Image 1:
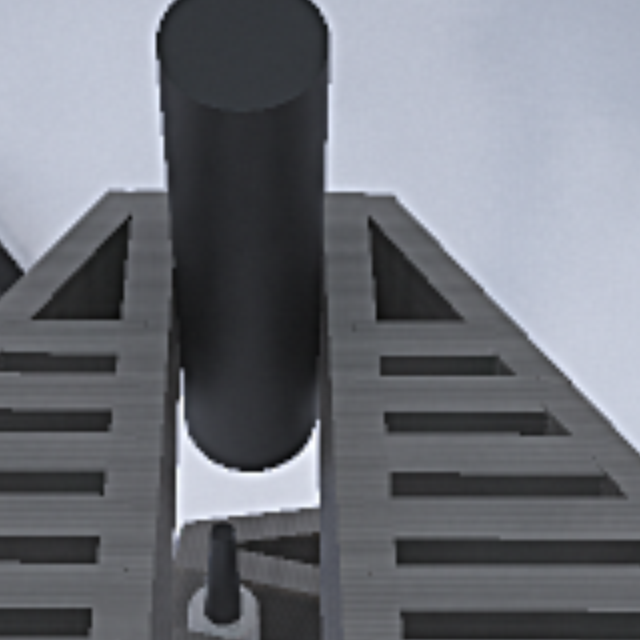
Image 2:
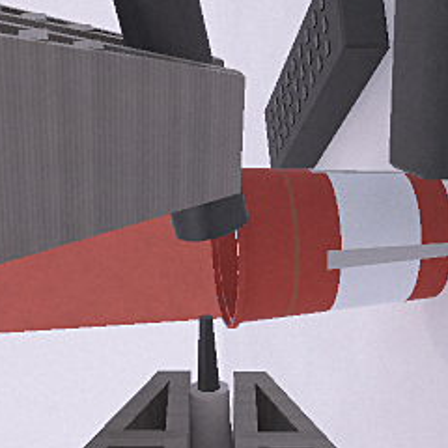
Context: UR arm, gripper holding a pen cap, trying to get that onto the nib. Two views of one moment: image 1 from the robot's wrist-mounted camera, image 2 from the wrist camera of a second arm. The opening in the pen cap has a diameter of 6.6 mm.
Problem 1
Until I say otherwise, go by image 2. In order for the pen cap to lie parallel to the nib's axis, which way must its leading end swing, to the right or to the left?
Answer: Left
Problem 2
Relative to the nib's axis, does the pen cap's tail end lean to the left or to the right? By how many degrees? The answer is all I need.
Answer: 11 deg left
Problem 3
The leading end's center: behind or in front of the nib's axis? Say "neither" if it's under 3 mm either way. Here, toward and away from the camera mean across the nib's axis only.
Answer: neither
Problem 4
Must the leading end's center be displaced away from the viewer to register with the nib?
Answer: Yes
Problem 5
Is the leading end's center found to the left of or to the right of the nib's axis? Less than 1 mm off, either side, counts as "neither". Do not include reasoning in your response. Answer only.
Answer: Right
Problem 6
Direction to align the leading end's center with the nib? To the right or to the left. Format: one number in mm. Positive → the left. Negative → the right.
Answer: +1.3
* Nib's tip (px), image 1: [222, 531]
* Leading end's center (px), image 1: [250, 415]
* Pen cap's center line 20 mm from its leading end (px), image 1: [247, 259]
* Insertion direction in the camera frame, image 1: [-0.02, 0.66, 0.75]
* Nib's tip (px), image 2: [205, 317]
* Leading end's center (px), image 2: [212, 228]
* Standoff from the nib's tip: 12.2 mm
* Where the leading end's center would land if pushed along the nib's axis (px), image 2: [215, 321]
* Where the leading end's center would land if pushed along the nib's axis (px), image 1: [249, 520]
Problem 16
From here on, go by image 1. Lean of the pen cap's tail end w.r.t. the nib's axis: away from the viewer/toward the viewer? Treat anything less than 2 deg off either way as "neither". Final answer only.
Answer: Toward
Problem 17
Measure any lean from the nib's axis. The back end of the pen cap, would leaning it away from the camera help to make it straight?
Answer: Yes
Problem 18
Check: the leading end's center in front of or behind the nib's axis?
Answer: Behind
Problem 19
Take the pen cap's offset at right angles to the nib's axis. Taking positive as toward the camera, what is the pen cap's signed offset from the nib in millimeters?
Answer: -1.0 mm
